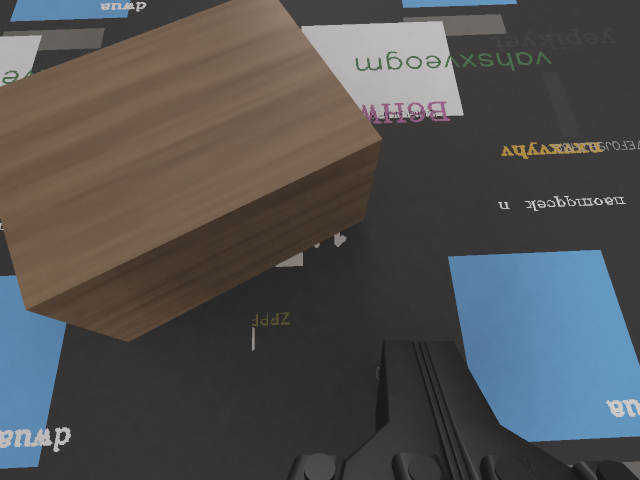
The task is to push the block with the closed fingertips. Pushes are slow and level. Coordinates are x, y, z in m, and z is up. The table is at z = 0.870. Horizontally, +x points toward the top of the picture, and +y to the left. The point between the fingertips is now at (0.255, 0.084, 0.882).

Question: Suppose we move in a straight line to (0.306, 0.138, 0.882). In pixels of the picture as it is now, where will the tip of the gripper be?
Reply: (204, 190)

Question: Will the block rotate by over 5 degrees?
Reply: No.

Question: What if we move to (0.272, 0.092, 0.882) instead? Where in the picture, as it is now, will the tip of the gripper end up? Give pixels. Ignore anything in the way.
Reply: (373, 309)

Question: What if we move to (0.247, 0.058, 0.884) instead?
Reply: (536, 422)
